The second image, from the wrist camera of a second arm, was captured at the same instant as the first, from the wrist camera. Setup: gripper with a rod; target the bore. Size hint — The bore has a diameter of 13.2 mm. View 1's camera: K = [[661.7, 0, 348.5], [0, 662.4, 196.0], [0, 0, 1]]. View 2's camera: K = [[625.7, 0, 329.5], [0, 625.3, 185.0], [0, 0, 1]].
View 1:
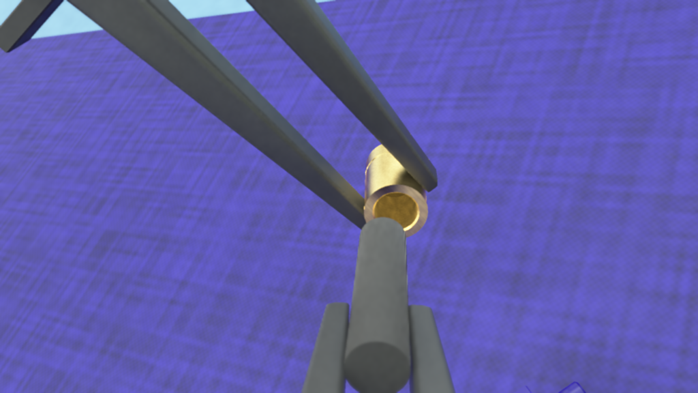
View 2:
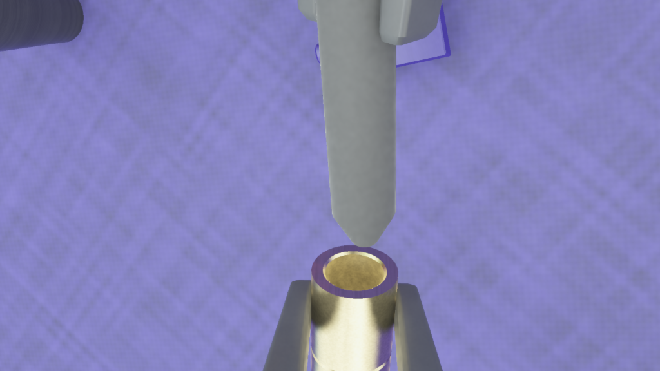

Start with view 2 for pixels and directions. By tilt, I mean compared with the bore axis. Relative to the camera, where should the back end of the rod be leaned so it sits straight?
Away from the camera
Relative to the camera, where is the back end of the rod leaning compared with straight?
Toward the camera
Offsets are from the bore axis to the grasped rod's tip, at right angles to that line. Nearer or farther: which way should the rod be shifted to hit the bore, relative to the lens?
Farther
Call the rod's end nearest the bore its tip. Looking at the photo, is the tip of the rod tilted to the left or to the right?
To the right.
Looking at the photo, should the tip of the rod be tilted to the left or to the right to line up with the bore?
To the left.
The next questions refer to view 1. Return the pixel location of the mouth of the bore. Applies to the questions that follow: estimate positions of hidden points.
(395, 212)
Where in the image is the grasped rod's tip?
(383, 227)
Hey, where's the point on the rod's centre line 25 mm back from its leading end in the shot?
(381, 268)
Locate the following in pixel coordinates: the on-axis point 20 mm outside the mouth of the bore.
(397, 249)
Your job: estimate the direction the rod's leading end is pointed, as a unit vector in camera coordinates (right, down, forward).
[0.07, -0.37, 0.93]
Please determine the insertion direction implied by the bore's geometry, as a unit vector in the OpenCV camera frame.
[0.04, -0.49, 0.87]
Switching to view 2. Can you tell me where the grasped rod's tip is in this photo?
(364, 238)
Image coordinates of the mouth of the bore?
(354, 270)
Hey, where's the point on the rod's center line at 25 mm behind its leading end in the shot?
(360, 135)
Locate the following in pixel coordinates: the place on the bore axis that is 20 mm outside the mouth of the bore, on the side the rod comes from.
(358, 192)
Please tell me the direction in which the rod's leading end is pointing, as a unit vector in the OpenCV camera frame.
[0.06, 0.80, 0.60]
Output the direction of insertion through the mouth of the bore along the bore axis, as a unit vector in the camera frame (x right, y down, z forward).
[-0.02, 0.87, 0.50]
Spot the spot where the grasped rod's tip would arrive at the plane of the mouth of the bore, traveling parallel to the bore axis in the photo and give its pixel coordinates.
(362, 282)
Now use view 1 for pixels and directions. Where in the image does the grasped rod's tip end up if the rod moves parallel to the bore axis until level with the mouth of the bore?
(383, 206)
